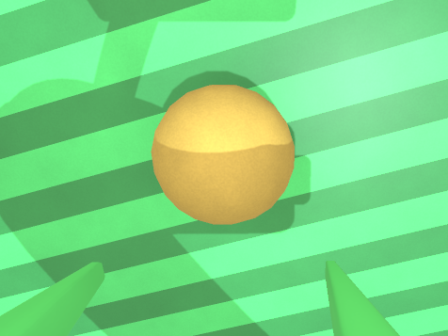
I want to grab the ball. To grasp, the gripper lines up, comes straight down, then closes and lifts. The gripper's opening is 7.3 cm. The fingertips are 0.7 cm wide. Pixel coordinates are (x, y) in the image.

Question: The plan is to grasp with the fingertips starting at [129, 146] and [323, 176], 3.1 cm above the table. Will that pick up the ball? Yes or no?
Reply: Yes
